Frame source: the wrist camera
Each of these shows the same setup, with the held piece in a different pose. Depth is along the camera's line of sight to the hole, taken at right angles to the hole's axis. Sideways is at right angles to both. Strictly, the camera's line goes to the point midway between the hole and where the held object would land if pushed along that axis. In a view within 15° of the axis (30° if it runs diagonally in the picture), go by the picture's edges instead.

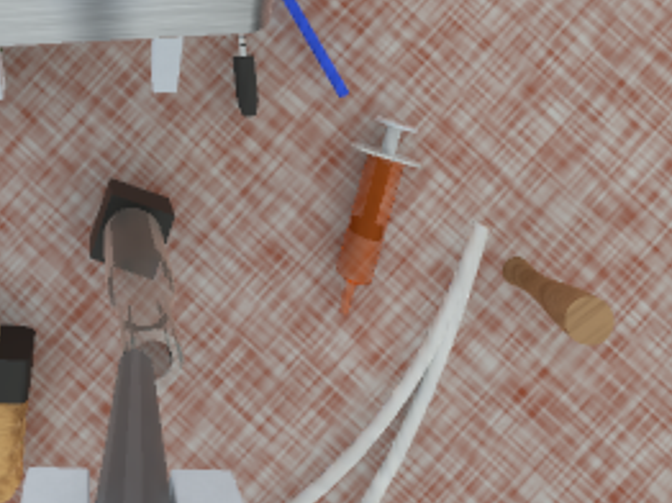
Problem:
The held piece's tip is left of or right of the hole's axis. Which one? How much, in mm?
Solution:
left, 5.5 mm
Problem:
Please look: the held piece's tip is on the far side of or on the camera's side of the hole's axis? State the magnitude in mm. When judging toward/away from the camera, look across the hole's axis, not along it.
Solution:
camera's side, 1.4 mm
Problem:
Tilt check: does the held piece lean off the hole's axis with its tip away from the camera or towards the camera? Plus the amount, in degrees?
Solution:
away, 21.7°
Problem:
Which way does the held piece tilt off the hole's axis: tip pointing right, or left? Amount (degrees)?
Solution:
right, 0.7°
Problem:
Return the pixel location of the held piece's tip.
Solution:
(135, 368)

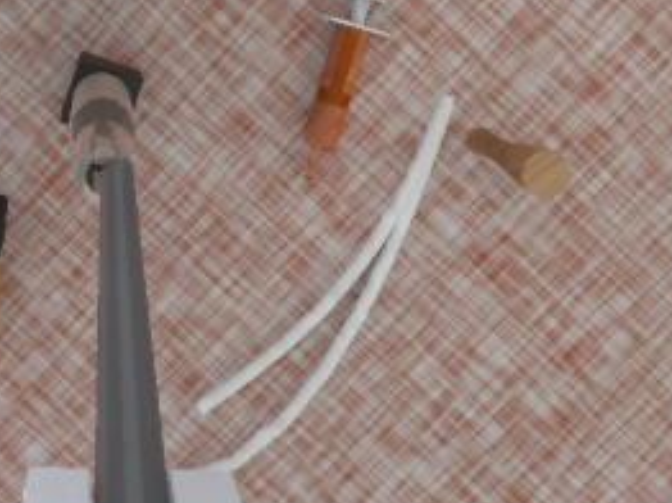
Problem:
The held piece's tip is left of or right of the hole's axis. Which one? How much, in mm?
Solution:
right, 3.7 mm
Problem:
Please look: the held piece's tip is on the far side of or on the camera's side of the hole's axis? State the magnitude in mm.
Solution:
far side, 0.5 mm
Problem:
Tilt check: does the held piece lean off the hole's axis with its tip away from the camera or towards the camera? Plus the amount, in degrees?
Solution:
towards, 1.8°
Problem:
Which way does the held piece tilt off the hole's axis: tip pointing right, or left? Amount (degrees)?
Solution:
right, 1.2°
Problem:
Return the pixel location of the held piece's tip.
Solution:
(117, 178)

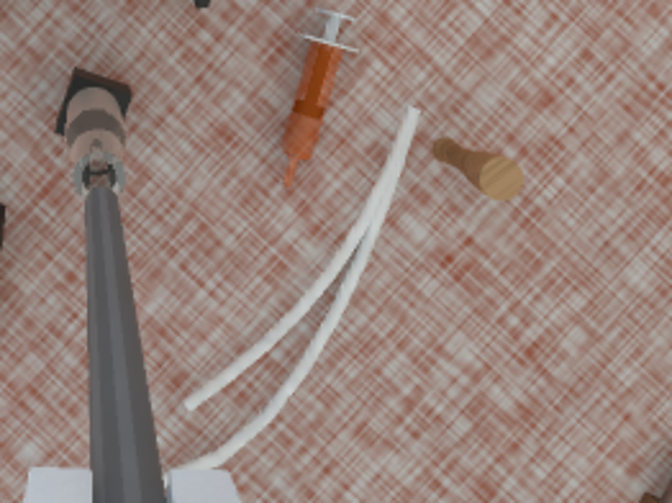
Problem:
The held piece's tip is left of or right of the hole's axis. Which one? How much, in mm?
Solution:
0.0 mm
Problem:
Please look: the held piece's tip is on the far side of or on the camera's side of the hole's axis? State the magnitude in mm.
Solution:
0.0 mm
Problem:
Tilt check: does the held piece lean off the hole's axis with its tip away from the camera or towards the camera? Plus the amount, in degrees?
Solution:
0.0°
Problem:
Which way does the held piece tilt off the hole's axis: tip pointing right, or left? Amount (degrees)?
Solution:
0.0°
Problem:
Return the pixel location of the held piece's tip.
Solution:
(101, 202)

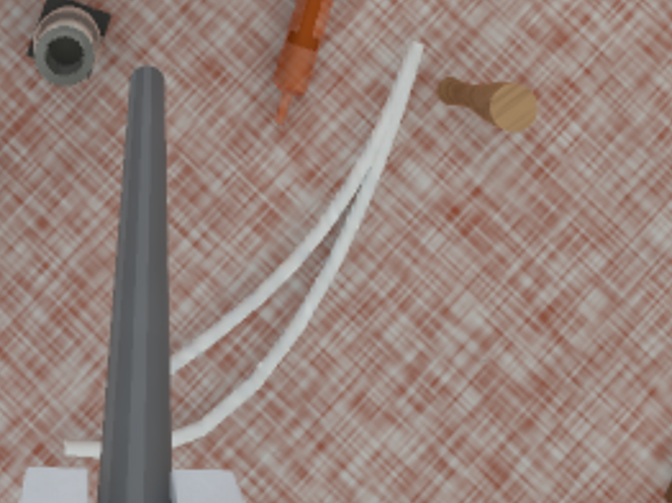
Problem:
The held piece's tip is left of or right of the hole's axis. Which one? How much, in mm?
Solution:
right, 25.0 mm
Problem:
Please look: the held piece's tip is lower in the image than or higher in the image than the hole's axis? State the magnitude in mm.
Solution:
lower, 7.1 mm
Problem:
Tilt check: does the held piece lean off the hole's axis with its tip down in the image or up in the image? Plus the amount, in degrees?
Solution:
up, 21.7°
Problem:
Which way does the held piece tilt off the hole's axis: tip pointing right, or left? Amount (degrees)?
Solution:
right, 6.2°
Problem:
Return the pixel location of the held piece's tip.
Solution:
(147, 81)

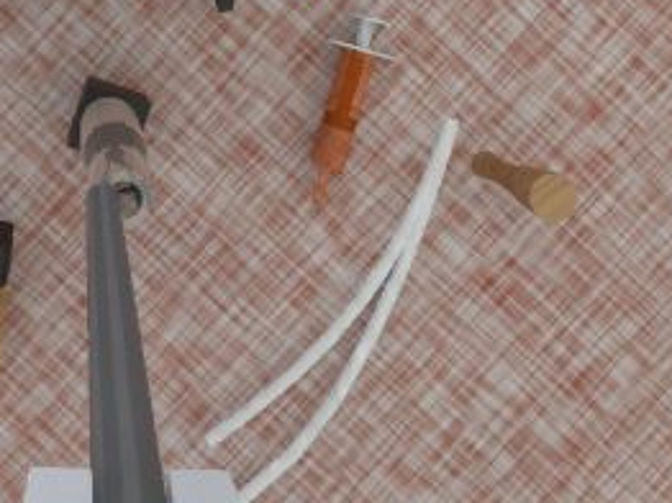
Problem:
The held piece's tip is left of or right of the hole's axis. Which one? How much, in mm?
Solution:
left, 6.5 mm
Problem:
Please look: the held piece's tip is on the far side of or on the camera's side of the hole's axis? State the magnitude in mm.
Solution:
camera's side, 1.0 mm
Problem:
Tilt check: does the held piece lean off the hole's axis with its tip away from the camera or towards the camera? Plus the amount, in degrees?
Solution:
towards, 0.9°
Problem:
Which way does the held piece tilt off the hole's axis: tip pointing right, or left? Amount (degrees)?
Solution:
right, 0.2°
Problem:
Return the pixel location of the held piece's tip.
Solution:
(102, 199)

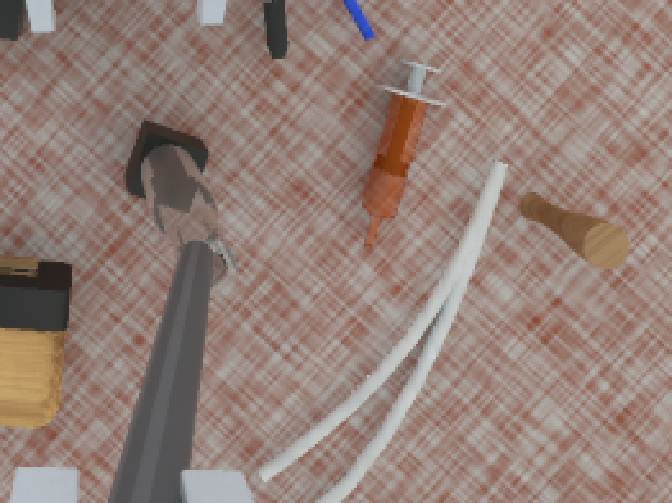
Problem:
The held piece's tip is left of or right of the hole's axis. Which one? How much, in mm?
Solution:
left, 2.2 mm
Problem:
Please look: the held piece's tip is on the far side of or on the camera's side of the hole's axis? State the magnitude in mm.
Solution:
camera's side, 9.7 mm
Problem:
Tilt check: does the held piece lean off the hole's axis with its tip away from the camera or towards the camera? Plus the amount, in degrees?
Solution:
away, 12.0°
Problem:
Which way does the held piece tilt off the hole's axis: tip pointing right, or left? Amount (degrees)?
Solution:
right, 9.1°
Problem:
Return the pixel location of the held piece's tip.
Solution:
(196, 258)

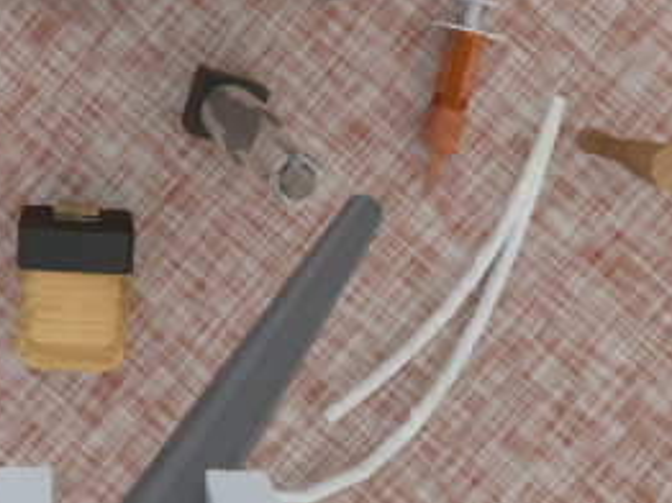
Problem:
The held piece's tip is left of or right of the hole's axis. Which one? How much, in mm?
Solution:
right, 10.0 mm
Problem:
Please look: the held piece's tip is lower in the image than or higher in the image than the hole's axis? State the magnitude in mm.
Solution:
0.0 mm
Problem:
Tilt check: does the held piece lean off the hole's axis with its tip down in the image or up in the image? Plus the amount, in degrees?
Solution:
up, 2.3°
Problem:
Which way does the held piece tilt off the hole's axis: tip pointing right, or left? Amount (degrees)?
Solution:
right, 34.6°
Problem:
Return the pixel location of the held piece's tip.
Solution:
(364, 212)

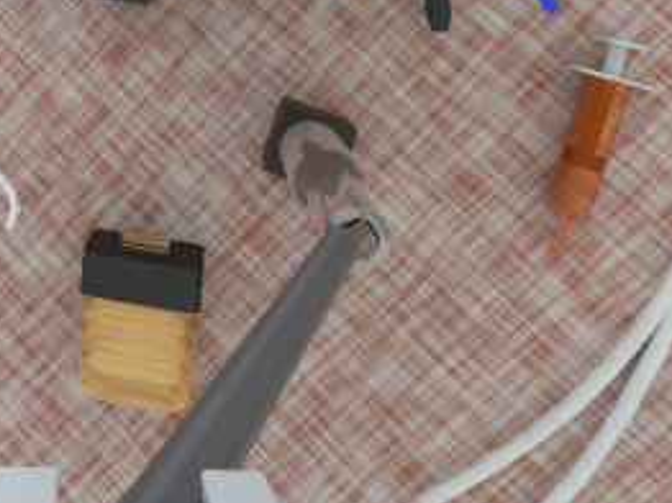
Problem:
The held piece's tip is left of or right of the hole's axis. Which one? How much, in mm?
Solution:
left, 5.1 mm
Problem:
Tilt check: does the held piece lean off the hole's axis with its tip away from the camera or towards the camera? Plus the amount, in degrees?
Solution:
away, 10.9°
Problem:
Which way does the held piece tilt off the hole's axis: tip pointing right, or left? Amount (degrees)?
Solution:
right, 17.3°
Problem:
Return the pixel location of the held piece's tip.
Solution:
(340, 245)
